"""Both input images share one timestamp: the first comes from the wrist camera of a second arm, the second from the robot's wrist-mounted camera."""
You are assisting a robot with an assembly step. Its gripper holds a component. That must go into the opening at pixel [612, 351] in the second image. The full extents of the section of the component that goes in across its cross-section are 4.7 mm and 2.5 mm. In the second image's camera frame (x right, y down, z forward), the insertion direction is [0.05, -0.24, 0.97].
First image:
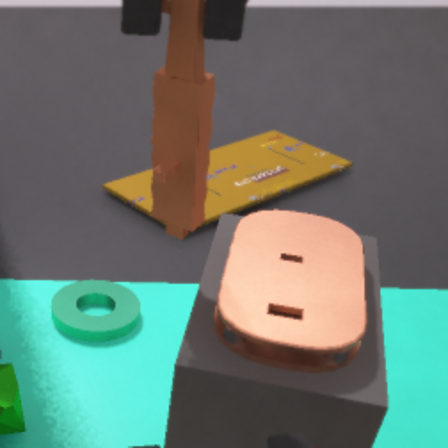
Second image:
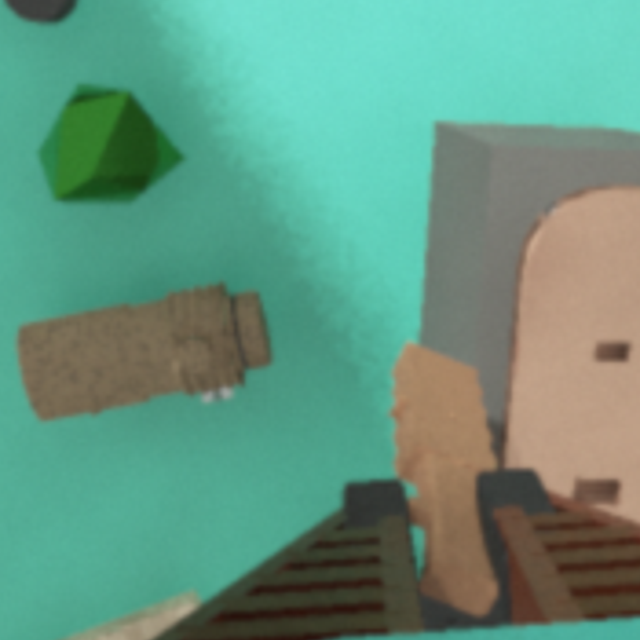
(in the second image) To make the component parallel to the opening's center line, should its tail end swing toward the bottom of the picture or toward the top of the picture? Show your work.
Leading end at x=433, y=360
50 mm back along its center line: x=451, y=521
If it were straight, that would be at x=474, y=467
The difference has a component of 56.3 px toward the bottom of the picture
At about 8.21 px/mm, that's 56.3 / 8.21 = 6.9 mm
Its tail end leans asin(6.9 / 50) = 8° that way, so its leading end points toward the top of the picture
=> up

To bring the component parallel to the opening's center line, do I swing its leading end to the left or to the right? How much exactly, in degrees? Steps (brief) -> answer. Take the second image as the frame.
Leading end at x=433, y=360
50 mm back along its center line: x=451, y=521
If it were straight, that would be at x=474, y=467
The difference has a component of 19.5 px to the left
At about 8.78 px/mm, that's 19.5 / 8.78 = 2.2 mm
Its tail end leans asin(2.2 / 50) = 3° that way, so its leading end points to the right
=> 3 deg left
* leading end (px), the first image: x=177, y=234
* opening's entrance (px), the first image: x=291, y=258
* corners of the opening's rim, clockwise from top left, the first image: x=280, y=253, x=303, y=256, x=302, y=263, x=280, y=259
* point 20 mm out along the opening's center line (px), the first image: x=311, y=179
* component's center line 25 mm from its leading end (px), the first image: x=181, y=138
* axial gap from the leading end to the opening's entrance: 2.5 mm
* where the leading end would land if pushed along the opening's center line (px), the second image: x=431, y=356
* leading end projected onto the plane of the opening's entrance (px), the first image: x=176, y=243

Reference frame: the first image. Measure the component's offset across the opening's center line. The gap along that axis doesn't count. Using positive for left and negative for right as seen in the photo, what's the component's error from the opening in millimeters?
+28.1 mm
